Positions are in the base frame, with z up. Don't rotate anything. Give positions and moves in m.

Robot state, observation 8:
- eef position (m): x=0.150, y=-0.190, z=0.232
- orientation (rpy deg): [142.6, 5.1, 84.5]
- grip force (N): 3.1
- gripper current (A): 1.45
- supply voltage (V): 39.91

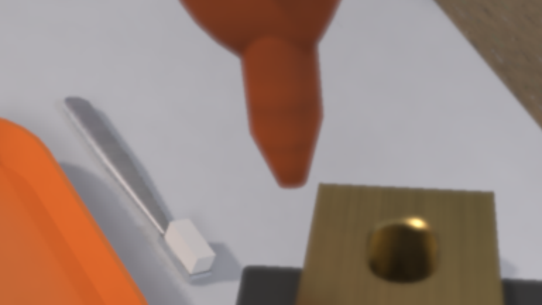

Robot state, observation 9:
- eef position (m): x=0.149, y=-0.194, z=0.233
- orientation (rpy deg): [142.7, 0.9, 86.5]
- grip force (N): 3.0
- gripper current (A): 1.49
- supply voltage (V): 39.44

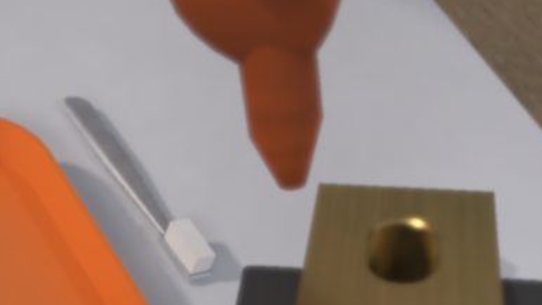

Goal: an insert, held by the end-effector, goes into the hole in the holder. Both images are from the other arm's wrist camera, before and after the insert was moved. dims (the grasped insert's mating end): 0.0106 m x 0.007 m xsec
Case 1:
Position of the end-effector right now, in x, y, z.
x=0.149, y=-0.194, z=0.233

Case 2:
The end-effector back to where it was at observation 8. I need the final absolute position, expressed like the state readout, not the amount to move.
x=0.150, y=-0.190, z=0.232
